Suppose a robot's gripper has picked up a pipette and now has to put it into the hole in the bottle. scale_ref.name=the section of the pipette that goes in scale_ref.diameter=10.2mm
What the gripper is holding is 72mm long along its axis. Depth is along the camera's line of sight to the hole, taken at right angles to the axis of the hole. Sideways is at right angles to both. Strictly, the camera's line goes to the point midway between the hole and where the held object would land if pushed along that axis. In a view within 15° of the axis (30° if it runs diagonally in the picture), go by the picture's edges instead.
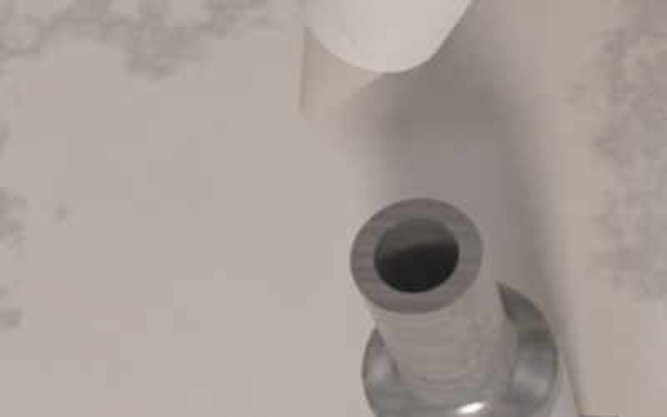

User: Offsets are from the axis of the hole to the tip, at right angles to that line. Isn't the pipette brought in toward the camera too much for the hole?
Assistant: Yes

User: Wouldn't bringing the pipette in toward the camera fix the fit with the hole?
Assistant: No

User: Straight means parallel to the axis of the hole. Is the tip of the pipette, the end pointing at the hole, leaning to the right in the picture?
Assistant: No

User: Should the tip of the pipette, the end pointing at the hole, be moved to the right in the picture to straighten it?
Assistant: Yes

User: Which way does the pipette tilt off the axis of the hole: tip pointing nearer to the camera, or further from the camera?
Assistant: further

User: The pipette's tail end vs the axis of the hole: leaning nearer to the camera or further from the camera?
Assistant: nearer

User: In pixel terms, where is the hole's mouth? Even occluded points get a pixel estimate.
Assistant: [416, 255]

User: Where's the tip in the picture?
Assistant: [309, 110]

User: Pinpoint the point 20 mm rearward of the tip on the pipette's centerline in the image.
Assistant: [357, 27]

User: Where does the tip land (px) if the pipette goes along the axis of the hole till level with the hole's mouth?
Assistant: [397, 301]
